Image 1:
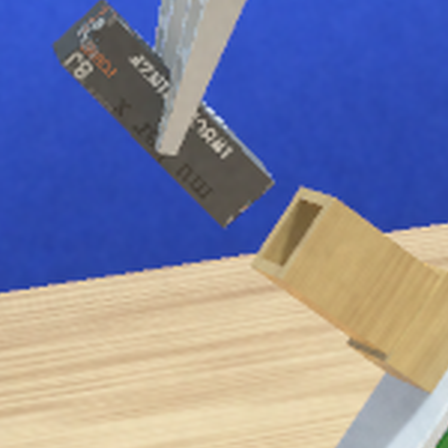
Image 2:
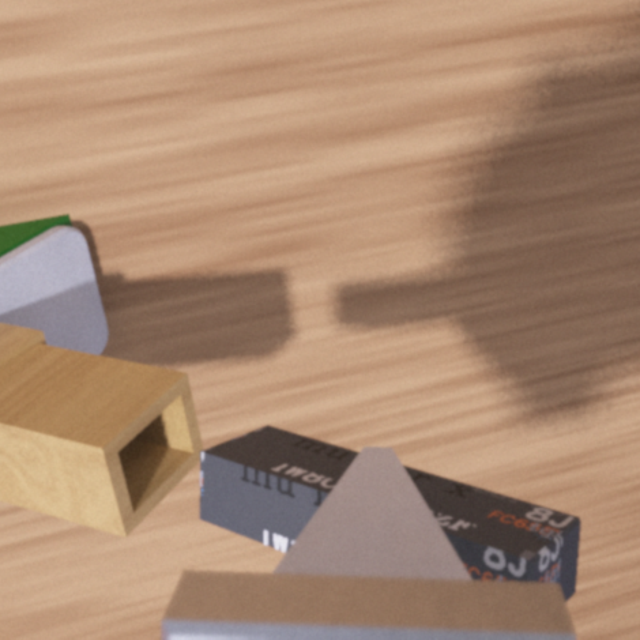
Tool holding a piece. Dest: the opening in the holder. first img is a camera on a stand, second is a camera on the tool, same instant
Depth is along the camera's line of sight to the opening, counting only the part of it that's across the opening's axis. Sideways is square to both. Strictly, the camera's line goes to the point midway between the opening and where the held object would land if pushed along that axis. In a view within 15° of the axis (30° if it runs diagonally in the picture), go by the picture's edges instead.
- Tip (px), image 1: (244, 197)
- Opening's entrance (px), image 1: (291, 232)
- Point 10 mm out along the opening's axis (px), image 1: (264, 212)
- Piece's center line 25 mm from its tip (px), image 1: (184, 136)
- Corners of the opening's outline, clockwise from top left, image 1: (299, 198), (323, 206), (283, 267), (260, 257)
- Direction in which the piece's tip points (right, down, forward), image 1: [0.67, 0.59, 0.45]
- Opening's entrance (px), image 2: (157, 452)
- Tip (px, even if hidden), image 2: (232, 469)
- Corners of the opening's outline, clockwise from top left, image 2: (117, 452), (180, 394), (193, 452), (133, 513)
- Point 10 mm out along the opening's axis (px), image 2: (199, 462)
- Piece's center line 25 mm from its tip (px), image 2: (338, 505)
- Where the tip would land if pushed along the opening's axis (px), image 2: (157, 451)
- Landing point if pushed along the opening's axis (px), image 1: (292, 232)
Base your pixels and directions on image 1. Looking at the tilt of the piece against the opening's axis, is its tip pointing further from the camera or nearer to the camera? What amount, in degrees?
1.8° further
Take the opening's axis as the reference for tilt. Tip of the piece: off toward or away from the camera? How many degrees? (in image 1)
Away, 1.8°
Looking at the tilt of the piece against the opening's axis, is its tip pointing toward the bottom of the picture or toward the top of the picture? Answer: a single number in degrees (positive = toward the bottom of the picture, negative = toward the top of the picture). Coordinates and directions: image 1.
8.5
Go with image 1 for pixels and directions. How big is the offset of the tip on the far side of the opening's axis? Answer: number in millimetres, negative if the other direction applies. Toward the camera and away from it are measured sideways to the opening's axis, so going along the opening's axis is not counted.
0
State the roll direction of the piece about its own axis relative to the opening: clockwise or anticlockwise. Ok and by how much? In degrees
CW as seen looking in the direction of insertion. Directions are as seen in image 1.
17.8° clockwise
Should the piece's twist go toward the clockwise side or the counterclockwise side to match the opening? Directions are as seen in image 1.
counterclockwise
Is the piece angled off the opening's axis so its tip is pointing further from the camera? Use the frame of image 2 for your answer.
Yes
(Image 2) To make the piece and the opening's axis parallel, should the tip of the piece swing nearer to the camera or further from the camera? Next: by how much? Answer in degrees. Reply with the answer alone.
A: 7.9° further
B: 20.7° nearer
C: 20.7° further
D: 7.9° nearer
D
